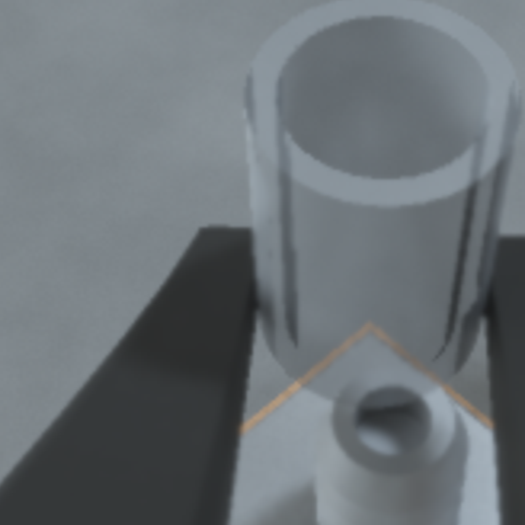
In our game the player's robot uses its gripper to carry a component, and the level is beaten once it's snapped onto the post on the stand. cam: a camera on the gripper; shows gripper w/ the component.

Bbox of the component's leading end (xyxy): [260, 217, 480, 408]
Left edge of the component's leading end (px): [260, 301]
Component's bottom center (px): [370, 307]
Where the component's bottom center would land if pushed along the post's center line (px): [368, 388]
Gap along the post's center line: 14 mm

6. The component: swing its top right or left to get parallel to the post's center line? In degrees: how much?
Left, 1°
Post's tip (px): [393, 419]
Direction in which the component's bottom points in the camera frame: [-0.04, 0.64, 0.77]
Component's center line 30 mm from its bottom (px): [382, 112]

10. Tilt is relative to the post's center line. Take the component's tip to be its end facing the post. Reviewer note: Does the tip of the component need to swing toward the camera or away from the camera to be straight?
The tip needs to swing 5° toward the camera.

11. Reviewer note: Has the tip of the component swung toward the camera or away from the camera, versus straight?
The tip has swung 5° away from the camera.
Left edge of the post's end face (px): [331, 416]

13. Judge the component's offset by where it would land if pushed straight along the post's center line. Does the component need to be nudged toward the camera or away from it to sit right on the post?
Toward it

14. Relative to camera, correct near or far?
Near
